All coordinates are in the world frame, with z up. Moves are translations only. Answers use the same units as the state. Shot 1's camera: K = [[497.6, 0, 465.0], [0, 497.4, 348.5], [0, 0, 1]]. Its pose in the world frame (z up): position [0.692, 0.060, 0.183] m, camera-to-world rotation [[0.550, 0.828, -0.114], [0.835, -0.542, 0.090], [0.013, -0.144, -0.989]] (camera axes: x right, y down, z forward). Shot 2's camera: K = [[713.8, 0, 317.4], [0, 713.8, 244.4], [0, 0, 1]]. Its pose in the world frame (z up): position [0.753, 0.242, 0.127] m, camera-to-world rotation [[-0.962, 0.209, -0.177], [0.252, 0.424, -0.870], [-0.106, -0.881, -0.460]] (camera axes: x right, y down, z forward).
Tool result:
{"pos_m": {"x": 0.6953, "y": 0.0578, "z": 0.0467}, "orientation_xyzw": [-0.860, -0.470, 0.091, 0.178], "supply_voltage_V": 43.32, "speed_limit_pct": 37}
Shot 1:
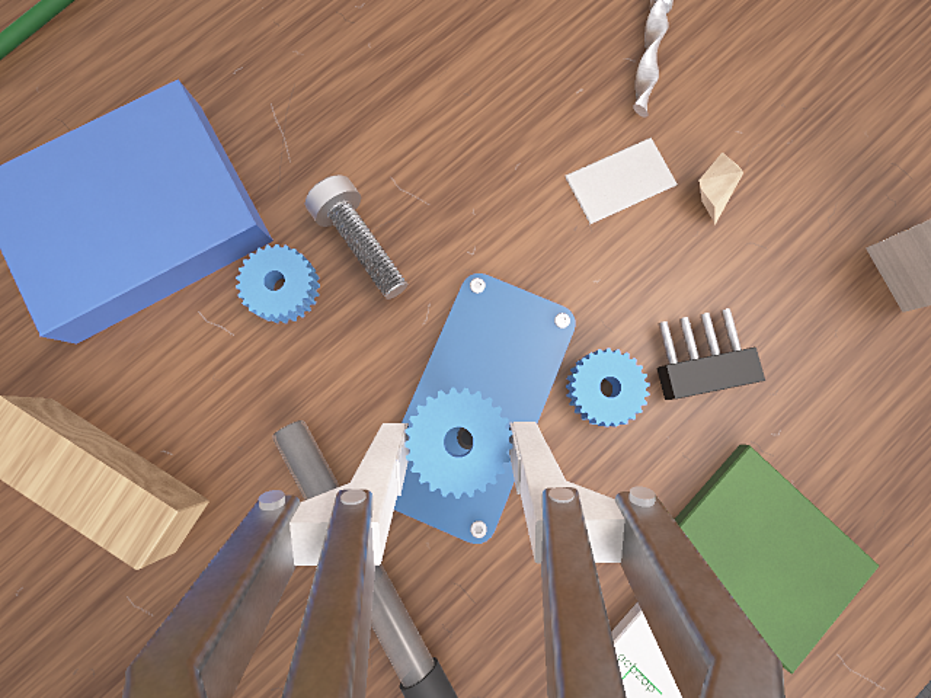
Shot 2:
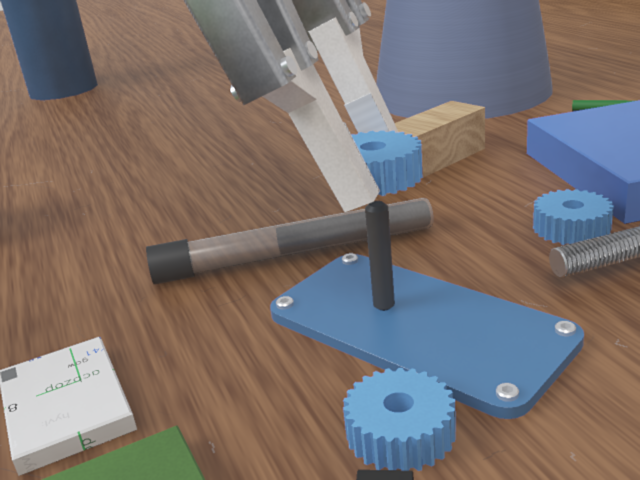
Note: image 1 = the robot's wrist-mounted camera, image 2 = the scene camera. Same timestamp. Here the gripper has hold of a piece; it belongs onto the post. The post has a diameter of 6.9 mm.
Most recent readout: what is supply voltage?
43.32 V
